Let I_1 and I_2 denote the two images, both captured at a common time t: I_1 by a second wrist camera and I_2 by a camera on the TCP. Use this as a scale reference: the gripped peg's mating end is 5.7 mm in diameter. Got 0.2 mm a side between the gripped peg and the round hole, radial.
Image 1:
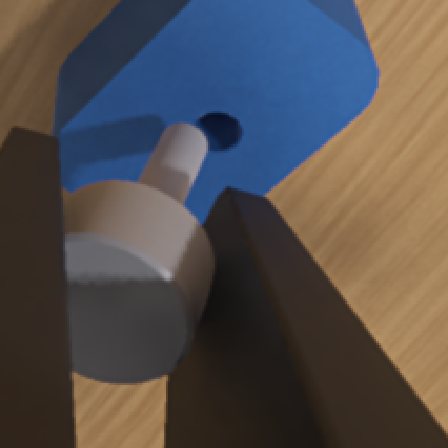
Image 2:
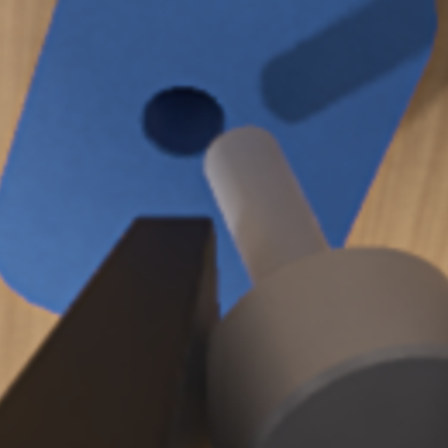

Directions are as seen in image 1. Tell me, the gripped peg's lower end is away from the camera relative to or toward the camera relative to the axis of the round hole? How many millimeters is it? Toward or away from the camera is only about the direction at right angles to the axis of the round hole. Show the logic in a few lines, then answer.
Image 1: tip at [184, 143], round hole at [216, 133]
Image 2: tip at [242, 159], round hole at [184, 122]
Let g be the gap along the axis, d the offset away from image 1's camera, and s the offset to the right in image 1
s ≈ -4.0 mm
In image 1 it looks 0.8 mm out along the axis: 0.61 g + 0.79 d + 0.02 s = 0.8
In image 2 it looks 2.0 mm out along the axis: 0.56 g - 0.67 d + 0.49 s = 2.0
Solving: g = 4.4 mm, d = -2.3 mm
So: Toward, 2.3 mm
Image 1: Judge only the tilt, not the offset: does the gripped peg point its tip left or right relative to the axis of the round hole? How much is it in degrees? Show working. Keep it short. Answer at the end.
Tip at [184, 143]
30 mm back along its center line: [108, 298]
If it were straight, that would be at [197, 334]
The difference has a component of 84.6 px left
At about 10.38 px/mm, that's 84.6 / 10.38 = 8.2 mm
Its rear end leans asin(8.2 / 30) = 16° that way, so its tip points right
So: Right, 16°
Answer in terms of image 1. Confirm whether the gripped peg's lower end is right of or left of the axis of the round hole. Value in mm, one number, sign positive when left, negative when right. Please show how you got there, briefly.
Tip at [184, 143], round hole at [216, 133]
Gap along the axis ≈ 4.4 mm
Pushed straight in, it lands at [182, 121]
Its miss has a component of 32.1 px left
Scale that way ≈ 8.07 px/mm
Offset = 32.1 / 8.07 = 4.0 mm
So: 4.0
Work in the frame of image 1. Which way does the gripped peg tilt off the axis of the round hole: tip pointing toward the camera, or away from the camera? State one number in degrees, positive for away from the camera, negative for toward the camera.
9
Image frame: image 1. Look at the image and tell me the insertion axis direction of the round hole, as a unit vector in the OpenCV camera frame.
[0.01, -0.52, 0.85]
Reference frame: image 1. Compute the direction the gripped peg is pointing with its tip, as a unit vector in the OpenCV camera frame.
[0.29, -0.40, 0.87]
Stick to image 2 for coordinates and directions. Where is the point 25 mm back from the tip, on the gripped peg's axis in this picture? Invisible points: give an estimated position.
[345, 385]
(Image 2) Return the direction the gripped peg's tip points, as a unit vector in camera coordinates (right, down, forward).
[-0.31, -0.47, 0.83]
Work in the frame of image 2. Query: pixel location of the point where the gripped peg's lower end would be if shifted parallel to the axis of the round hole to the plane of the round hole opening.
[246, 125]
